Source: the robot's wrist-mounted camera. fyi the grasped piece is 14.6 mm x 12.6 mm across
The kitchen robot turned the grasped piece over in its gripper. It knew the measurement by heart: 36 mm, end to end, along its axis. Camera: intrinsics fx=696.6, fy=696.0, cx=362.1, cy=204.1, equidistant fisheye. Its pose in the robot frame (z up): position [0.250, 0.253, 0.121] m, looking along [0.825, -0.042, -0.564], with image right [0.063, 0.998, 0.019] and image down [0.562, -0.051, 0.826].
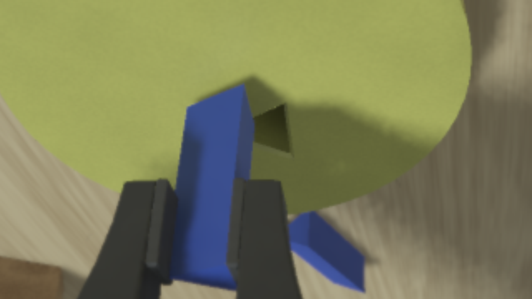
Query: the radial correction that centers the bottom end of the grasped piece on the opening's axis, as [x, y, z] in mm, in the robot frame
[11.7, 5.1, 0.0]
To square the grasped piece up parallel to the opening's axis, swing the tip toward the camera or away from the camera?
away
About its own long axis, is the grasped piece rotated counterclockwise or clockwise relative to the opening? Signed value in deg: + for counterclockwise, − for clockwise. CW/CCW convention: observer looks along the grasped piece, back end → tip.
0
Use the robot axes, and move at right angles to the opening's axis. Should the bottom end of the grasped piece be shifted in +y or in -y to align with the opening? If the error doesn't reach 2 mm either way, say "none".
+y
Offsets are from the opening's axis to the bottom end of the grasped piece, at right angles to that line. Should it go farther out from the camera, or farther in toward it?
Farther out from the camera, 10.0 mm.
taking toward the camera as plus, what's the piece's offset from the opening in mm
+10.0 mm
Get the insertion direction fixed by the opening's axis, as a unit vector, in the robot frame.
[0.00, 0.00, -1.00]
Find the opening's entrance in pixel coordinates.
[264, 133]
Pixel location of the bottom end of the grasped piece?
[228, 105]
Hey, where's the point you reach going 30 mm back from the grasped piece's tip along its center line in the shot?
[213, 248]
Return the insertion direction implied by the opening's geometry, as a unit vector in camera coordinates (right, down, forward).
[-0.02, -0.83, 0.56]
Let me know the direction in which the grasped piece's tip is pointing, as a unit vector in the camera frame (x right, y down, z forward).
[0.00, -0.90, 0.43]
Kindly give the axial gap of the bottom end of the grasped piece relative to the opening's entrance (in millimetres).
2.4 mm
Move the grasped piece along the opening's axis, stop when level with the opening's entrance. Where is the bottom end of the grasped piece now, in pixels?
[229, 97]
